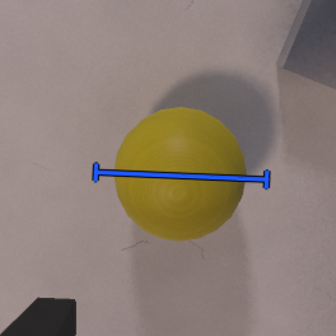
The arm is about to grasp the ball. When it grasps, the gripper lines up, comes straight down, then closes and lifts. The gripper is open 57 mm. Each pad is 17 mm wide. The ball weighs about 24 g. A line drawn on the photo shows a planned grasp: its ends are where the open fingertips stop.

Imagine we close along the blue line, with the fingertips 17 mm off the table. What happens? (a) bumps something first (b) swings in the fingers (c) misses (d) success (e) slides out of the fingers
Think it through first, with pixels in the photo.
Open fingertips: (95, 172) and (266, 179)
Way in: clear.
The fingers overlap it by 26 mm from their tips.
Width at the pads: 42 mm
Once gripped, the pads press on it head-on.
Weight: about 24 g
Center of mass: (180, 173), 2 mm horizontally from the middle of where it's gripped
The pads can hold that.
Answer: d
